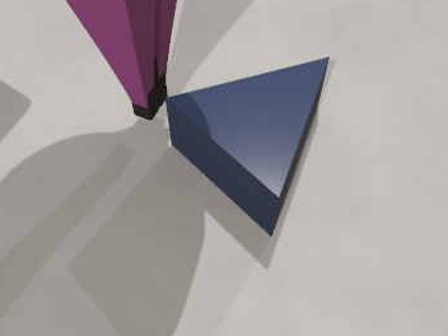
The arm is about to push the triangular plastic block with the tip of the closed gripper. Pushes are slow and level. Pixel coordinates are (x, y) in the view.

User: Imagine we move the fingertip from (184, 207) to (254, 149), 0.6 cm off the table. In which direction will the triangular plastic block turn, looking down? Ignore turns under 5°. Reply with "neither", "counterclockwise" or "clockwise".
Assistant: neither

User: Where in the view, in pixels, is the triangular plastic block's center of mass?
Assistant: (256, 136)
